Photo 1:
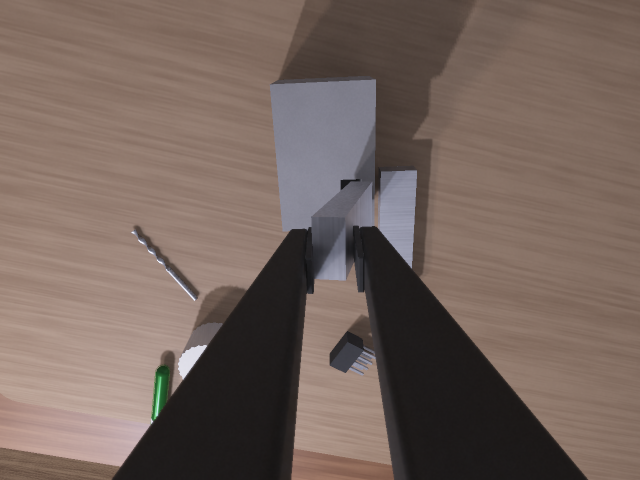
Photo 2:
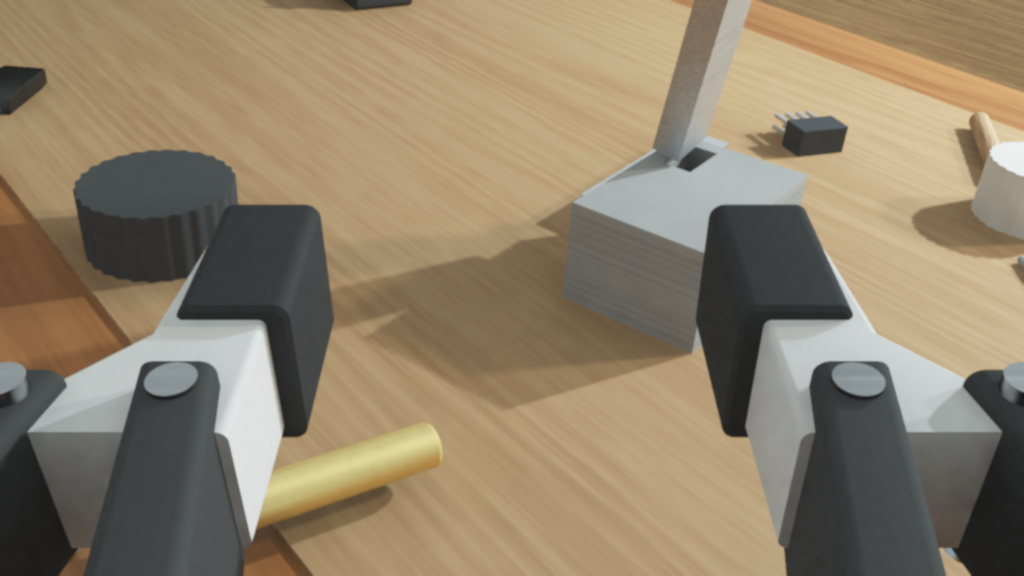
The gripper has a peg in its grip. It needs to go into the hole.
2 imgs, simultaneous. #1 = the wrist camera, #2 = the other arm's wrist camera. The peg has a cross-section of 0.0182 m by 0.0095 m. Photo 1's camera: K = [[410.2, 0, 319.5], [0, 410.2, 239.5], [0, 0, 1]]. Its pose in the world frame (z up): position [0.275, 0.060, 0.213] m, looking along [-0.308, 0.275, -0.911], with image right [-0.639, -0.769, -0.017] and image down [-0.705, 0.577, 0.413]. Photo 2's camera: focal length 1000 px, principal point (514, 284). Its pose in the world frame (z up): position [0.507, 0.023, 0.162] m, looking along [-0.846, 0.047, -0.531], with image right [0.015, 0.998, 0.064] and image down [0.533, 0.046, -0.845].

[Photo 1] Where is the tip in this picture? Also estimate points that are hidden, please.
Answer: (361, 201)
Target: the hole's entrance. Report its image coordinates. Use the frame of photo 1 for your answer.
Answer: (351, 198)
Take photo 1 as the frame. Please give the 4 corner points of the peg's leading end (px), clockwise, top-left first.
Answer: (351, 181), (372, 181), (372, 221), (351, 220)
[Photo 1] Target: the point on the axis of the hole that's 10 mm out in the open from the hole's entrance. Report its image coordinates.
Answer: (352, 206)
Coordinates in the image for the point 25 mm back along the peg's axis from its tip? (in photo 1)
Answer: (354, 212)
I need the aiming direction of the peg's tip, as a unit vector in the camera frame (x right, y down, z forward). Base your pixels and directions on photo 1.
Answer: [0.22, -0.26, 0.94]
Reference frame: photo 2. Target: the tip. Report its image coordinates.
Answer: (679, 142)
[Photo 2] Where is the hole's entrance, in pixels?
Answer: (690, 158)
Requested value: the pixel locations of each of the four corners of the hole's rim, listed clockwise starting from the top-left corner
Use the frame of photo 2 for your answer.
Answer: (662, 162), (690, 144), (717, 153), (690, 172)
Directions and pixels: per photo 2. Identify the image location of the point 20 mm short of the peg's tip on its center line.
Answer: (695, 89)
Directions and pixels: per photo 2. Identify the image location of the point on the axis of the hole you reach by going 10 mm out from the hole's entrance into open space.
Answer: (695, 128)
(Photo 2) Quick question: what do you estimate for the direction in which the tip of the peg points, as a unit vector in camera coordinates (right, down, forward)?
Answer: [-0.12, 0.69, 0.72]
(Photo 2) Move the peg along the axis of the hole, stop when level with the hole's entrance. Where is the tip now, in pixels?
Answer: (677, 153)
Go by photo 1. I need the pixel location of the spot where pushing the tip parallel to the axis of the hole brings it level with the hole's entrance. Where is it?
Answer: (361, 198)
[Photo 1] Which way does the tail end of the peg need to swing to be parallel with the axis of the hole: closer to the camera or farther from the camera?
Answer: Farther
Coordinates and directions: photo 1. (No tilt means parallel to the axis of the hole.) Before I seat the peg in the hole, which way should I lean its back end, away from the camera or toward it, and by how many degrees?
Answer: Away from the camera, by 11 degrees.
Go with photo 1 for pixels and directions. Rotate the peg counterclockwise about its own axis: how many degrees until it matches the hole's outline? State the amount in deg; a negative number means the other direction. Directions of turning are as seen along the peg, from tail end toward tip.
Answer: 0
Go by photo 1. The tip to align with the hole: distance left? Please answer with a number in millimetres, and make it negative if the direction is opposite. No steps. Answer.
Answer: 4.3
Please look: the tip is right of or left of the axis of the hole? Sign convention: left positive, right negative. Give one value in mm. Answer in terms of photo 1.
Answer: -4.3
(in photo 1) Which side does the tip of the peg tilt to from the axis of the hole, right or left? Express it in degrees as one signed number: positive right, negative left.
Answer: 9
